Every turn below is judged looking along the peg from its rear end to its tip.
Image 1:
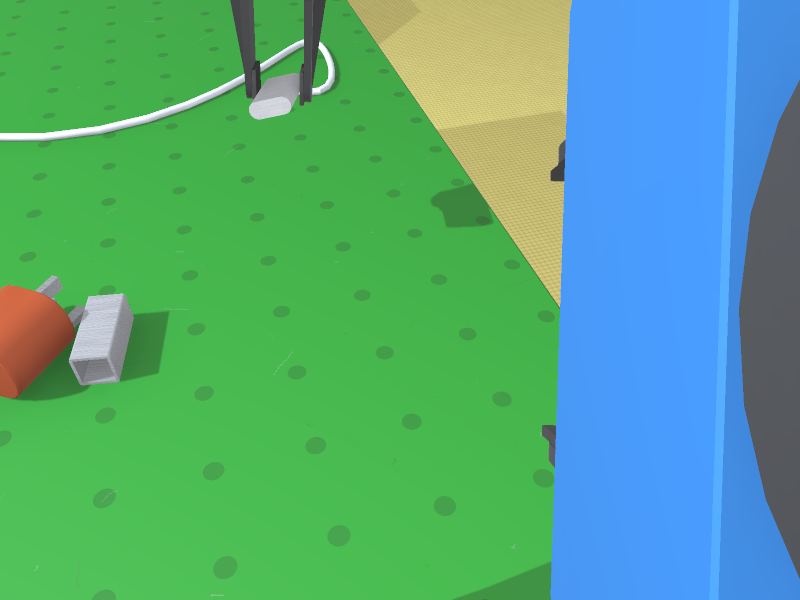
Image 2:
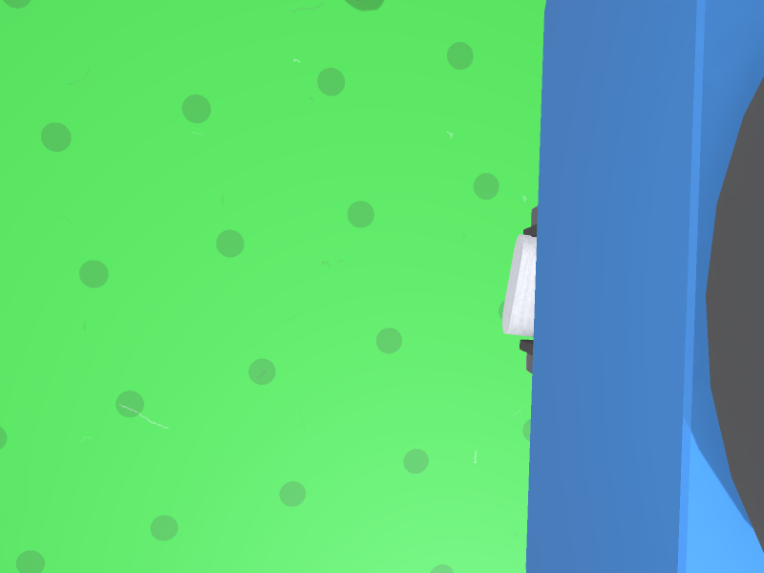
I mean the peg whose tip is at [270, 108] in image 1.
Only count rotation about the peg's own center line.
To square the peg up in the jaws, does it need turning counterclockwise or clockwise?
Counterclockwise
